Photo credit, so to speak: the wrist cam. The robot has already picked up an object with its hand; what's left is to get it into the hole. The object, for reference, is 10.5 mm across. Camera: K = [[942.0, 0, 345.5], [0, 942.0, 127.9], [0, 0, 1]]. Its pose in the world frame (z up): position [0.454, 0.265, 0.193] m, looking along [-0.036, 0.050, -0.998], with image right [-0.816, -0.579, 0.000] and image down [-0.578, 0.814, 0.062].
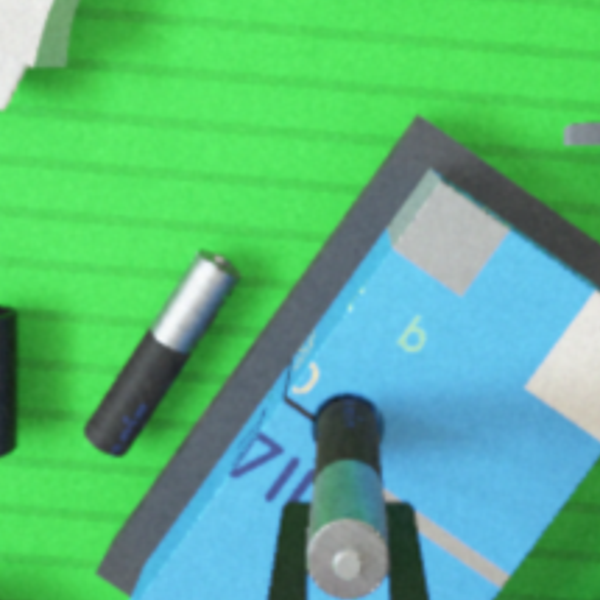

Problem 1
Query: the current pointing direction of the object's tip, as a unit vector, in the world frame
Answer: [0.00, 0.00, -1.00]
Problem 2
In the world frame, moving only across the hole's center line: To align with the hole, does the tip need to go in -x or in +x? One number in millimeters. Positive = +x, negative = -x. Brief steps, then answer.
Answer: Move right ≈ 0.0 mm, along [-0.81, -0.58, 0.00]
Move away from the camera ≈ 0.0 mm, along [-0.58, 0.81, 0.00]
x: 0.0 × -0.81 + 0.0 × -0.58 = 0.0 mm
Answer: 0.0
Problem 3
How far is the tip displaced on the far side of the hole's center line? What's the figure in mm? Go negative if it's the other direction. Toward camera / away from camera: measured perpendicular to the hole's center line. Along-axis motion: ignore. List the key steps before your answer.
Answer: Tip at (347, 428), hole at (347, 427)
Gap along the axis ≈ 0.2 mm
Pushed straight in, it lands at (347, 427)
Its miss has a component of 0.2 px away from the camera
Scale that way ≈ 5.68 px/mm
Offset = 0.2 / 5.68 = 0.0 mm
Answer: 0.0
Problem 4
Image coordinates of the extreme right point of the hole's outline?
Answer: (381, 427)
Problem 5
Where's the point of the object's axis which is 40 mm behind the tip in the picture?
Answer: (348, 545)
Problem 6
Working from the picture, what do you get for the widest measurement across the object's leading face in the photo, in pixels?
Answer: 59 px
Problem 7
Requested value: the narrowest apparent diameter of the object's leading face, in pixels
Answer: 57 px
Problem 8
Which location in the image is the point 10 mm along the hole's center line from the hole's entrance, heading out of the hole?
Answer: (347, 451)
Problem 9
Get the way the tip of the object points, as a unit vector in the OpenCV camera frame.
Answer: [0.00, -0.06, 1.00]
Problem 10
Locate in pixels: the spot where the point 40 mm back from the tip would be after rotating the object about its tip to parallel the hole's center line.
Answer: (348, 545)
